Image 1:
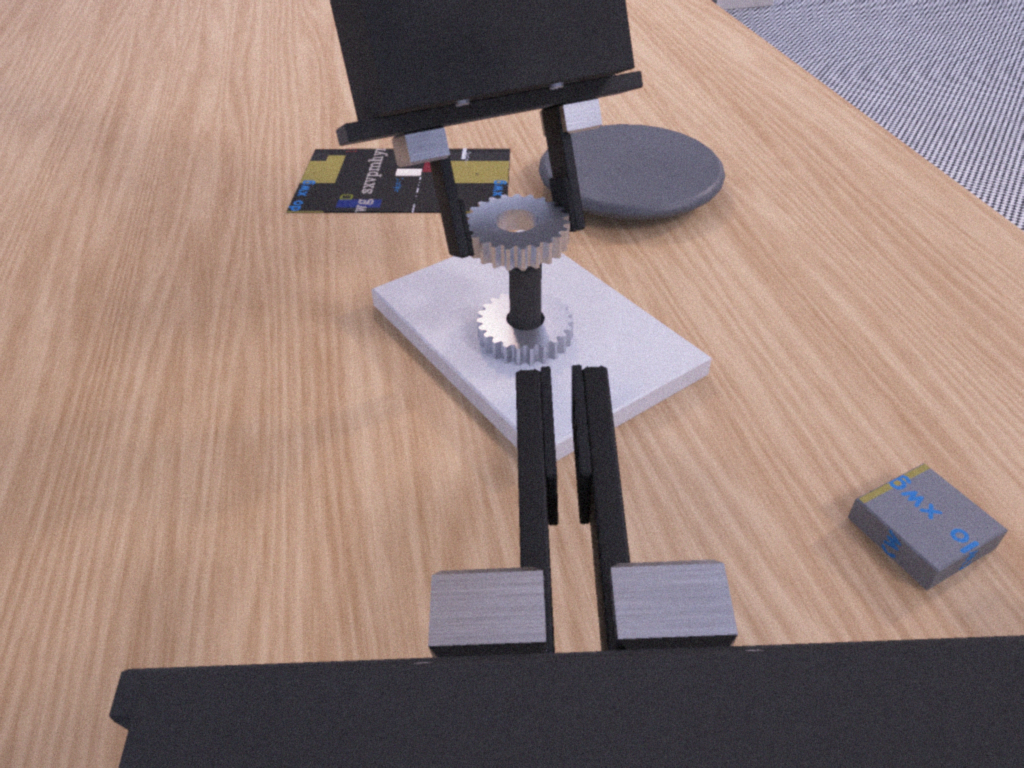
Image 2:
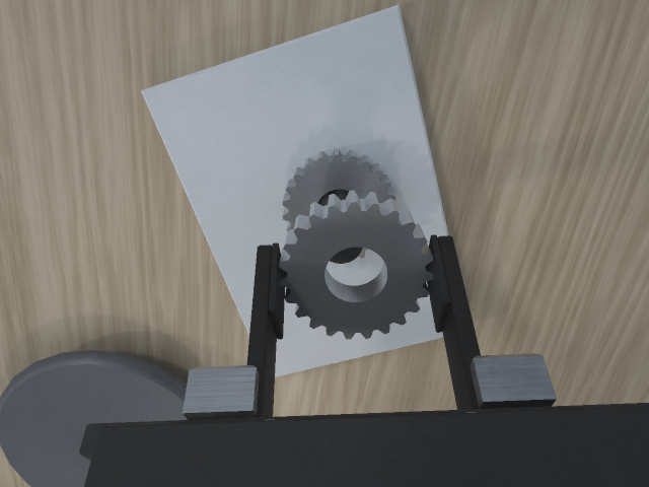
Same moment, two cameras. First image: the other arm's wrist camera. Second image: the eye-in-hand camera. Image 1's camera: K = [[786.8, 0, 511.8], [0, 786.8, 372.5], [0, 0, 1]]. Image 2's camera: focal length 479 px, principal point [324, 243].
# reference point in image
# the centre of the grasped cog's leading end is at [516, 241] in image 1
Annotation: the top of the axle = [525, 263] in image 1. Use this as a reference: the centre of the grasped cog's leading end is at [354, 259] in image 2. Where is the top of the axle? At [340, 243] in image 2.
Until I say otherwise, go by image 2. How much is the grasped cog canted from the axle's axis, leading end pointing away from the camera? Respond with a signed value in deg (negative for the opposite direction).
0.0
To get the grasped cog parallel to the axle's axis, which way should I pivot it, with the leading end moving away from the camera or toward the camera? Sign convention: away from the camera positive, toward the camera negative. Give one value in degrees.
0.0
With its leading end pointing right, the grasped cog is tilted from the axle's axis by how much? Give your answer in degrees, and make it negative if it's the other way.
0.0
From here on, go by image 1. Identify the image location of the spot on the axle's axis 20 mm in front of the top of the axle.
[525, 218]
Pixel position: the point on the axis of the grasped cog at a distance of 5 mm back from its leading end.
[516, 229]
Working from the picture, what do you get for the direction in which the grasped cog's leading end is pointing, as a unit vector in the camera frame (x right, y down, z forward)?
[0.01, 0.75, 0.67]
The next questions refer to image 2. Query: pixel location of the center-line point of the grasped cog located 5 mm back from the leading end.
[355, 268]
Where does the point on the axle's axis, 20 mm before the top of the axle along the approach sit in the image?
[342, 276]
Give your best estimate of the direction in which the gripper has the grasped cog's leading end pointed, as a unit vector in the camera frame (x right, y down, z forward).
[0.01, -0.41, 0.91]
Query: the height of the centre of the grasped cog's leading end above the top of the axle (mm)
11
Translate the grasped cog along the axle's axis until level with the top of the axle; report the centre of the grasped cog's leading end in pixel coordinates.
[352, 243]
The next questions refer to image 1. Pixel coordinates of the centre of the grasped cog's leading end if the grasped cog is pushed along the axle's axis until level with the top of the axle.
[517, 265]
